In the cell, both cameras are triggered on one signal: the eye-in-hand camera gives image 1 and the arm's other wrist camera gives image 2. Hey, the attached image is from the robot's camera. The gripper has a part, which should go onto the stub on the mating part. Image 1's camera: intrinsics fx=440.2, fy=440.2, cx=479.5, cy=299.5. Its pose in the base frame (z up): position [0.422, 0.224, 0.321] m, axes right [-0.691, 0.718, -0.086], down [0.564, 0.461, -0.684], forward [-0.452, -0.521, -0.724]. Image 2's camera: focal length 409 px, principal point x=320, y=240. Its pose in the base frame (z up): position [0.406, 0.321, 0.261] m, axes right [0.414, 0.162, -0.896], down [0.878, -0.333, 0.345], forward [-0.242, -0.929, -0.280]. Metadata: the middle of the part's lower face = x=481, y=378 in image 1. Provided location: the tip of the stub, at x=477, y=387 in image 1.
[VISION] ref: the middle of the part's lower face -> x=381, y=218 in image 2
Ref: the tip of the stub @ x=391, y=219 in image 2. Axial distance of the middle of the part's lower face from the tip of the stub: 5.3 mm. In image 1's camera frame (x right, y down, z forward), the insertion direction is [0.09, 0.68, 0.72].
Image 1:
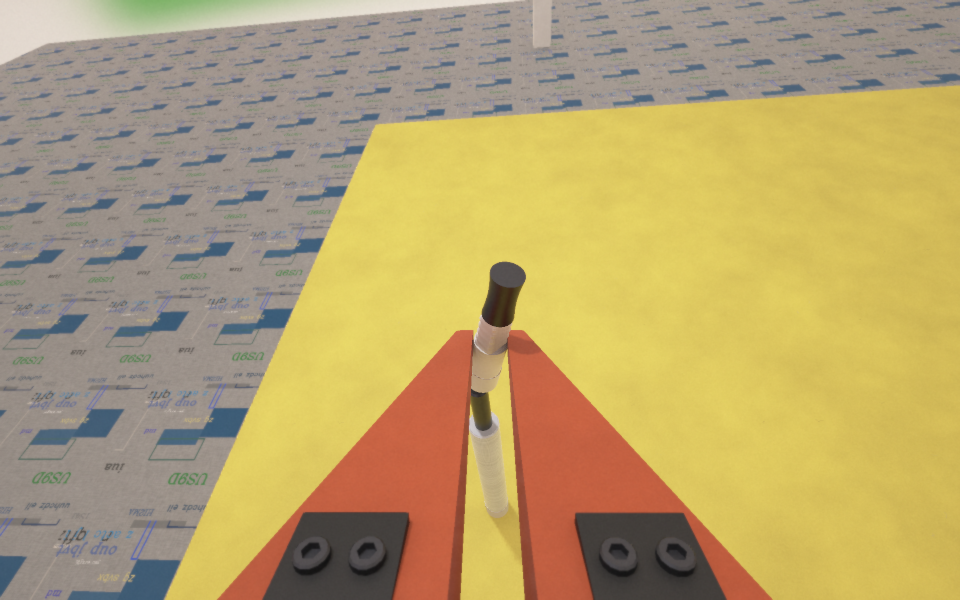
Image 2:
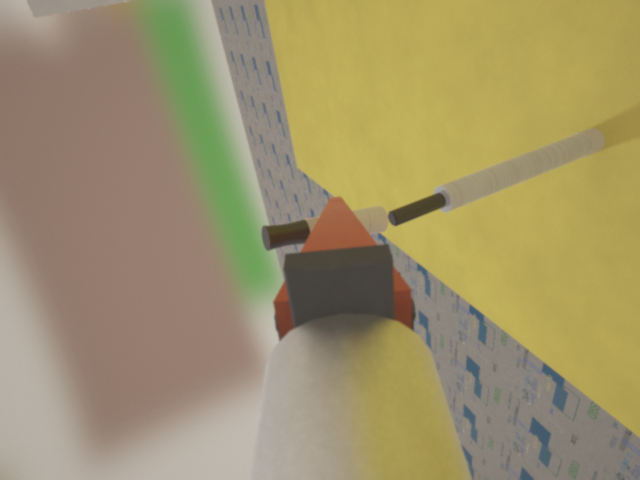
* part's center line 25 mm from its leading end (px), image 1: x=491, y=339
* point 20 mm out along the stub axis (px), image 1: x=472, y=357
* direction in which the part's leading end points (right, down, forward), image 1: [-0.13, 0.67, 0.73]
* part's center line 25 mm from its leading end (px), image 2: x=333, y=226
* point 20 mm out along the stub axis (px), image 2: x=354, y=233
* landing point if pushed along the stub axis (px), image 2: x=390, y=215
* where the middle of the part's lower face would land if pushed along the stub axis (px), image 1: x=482, y=386
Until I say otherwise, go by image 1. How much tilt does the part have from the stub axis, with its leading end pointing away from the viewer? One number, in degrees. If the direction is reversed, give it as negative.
3
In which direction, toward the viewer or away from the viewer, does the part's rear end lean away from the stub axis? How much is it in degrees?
3 degrees toward
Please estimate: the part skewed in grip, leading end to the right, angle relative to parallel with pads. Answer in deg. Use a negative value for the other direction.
-9
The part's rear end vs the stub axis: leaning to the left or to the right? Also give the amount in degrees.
12 degrees right
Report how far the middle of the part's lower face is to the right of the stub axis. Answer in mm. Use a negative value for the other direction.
2.1
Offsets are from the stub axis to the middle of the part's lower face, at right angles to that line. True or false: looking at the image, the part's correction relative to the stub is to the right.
False
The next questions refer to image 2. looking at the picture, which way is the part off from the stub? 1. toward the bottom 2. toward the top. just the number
2
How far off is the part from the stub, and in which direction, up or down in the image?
1.9 mm up
